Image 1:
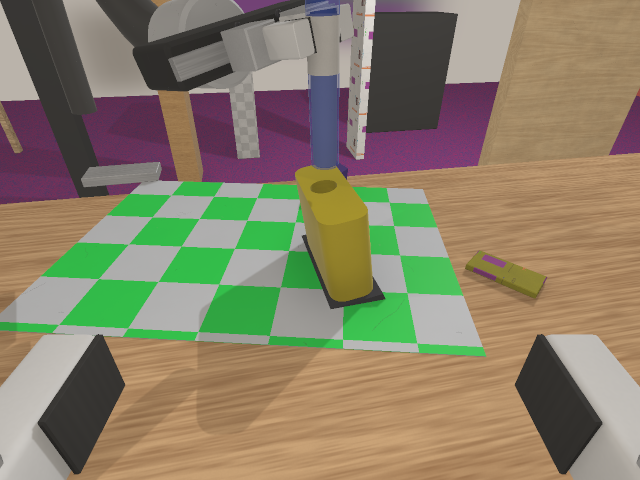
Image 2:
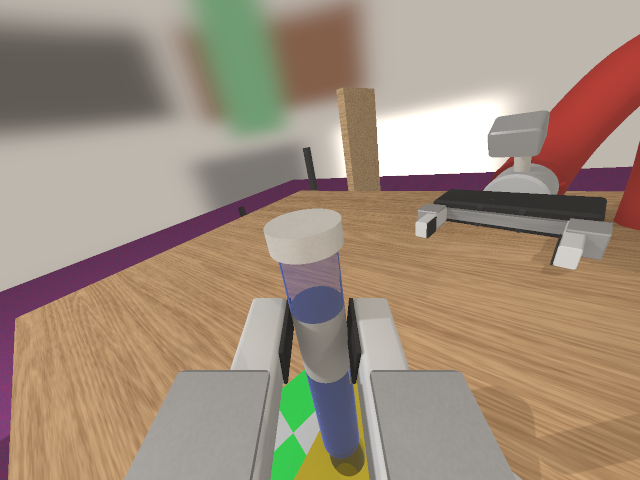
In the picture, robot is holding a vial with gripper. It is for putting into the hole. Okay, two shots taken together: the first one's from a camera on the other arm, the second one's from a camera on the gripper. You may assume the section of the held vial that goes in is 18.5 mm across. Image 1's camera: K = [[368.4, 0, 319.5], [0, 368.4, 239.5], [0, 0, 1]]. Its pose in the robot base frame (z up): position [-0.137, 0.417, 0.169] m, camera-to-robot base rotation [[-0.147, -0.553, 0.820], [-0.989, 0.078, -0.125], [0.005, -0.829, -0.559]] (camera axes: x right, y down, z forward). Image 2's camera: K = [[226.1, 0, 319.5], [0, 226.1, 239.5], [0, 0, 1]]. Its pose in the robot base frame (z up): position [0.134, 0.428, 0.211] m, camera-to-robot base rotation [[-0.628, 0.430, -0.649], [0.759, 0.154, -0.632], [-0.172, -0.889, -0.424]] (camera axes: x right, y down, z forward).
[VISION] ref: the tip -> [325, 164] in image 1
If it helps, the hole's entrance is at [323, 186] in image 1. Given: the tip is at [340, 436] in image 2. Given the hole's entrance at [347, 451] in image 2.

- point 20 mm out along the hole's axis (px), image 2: [347, 435]
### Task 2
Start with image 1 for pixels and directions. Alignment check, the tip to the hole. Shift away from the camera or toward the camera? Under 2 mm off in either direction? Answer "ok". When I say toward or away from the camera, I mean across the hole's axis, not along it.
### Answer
ok
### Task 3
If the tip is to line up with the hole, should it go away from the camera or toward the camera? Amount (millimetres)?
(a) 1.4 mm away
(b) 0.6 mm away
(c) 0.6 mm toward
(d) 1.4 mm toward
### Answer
d
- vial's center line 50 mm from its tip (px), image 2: [329, 372]
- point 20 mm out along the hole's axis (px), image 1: [319, 160]
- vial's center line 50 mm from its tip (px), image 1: [323, 87]
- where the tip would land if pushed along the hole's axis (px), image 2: [340, 448]
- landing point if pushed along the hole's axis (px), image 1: [327, 184]
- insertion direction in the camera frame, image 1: [0.13, 0.80, 0.58]
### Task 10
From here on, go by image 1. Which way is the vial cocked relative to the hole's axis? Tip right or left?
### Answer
left
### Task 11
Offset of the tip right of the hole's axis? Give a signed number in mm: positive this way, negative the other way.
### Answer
3.2
